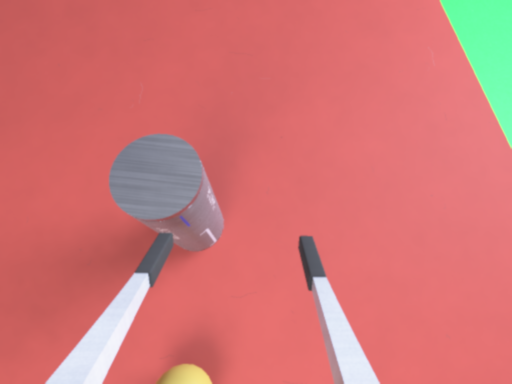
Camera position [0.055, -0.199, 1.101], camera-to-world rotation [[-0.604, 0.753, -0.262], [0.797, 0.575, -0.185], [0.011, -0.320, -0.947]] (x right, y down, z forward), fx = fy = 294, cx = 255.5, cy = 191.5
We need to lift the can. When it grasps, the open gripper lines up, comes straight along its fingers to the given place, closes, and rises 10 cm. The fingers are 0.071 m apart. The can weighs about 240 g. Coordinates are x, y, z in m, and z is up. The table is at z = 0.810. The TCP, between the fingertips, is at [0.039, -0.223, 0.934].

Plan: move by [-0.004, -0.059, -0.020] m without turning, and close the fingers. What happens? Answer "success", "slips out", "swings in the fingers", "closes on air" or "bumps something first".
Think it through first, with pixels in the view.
Open fingertips: [120, 186] and [225, 189]
Their height above the table: 0.104 m
Way in: clear.
The fingers overlap it by 0.042 m from their tips.
Width at the pads: 0.052 m
Once gripped, the pads press on it head-on.
Weight: about 240 g
Center of mass: [182, 206]
The pads can hold that.
Answer: success

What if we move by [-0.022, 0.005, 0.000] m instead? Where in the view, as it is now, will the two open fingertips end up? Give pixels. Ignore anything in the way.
[204, 215] and [326, 217]

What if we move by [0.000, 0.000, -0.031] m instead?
[185, 247] and [291, 249]

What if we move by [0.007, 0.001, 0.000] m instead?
[166, 250] and [293, 253]

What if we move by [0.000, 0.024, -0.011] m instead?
[208, 266] and [328, 269]
